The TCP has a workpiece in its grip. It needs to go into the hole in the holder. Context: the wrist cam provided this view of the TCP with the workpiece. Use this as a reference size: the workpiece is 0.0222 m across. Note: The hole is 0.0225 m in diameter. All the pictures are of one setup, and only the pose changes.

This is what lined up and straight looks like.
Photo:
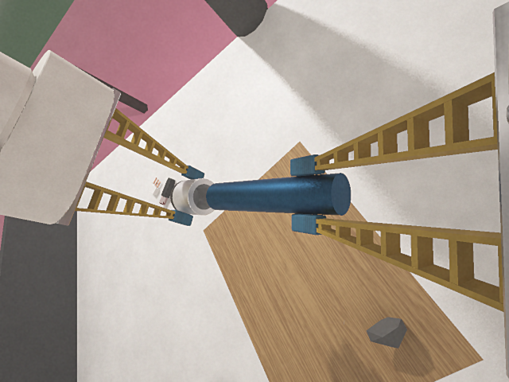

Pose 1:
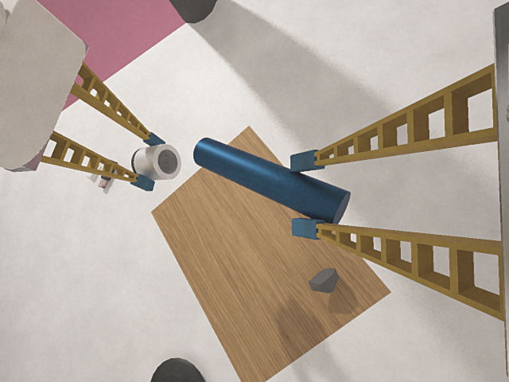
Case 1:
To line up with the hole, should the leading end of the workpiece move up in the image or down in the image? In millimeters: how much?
4.1 mm down
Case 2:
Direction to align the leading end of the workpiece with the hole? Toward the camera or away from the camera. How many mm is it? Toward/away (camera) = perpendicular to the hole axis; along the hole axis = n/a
13.7 mm away

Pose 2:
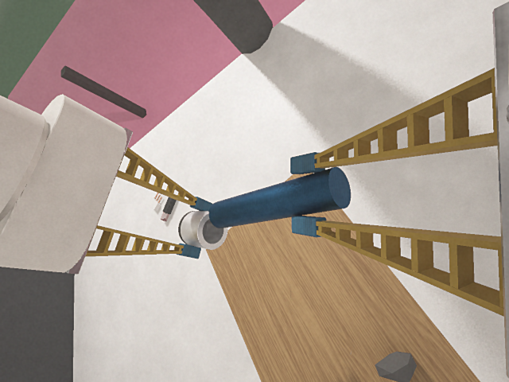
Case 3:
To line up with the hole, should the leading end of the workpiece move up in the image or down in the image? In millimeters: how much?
13.6 mm down
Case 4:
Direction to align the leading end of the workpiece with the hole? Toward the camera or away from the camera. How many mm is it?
4.2 mm away

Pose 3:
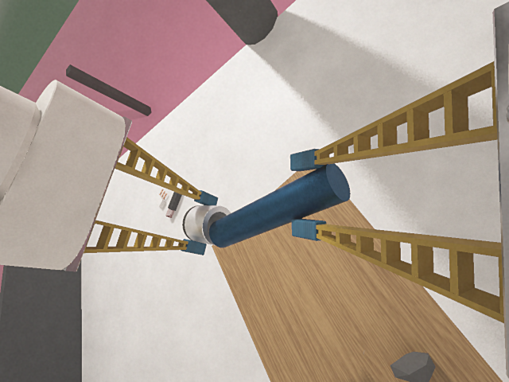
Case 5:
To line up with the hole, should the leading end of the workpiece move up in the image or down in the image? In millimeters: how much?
6.4 mm up

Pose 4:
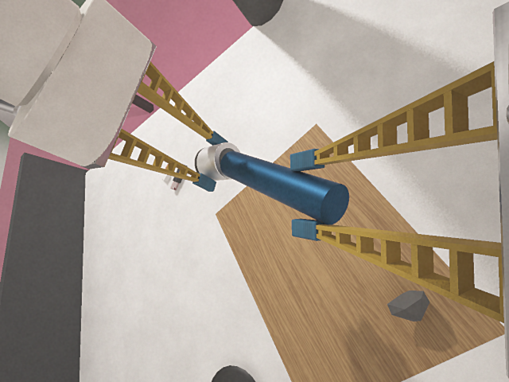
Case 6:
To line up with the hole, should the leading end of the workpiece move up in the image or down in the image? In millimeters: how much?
3.2 mm up
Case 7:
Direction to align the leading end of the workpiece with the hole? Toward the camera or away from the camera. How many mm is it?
4.2 mm away

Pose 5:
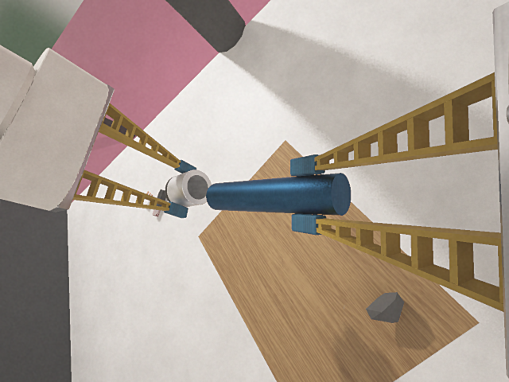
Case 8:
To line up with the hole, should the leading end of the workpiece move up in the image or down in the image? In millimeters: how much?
11.5 mm up
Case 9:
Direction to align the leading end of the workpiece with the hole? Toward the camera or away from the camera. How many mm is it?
4.2 mm away

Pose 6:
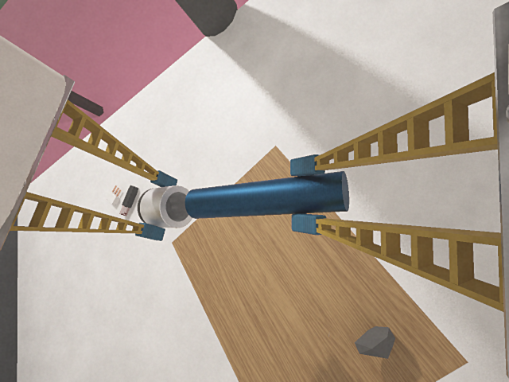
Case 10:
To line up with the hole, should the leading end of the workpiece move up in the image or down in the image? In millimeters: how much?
1.7 mm down
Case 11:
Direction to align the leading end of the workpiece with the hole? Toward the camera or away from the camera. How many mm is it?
5.9 mm toward

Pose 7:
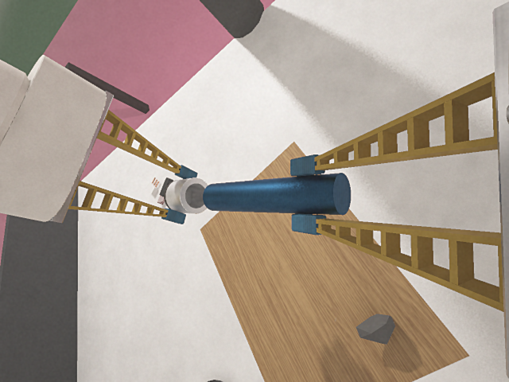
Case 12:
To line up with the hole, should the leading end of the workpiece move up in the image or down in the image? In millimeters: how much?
1.5 mm up
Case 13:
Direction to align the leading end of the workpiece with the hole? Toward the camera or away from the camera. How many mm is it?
1.6 mm away
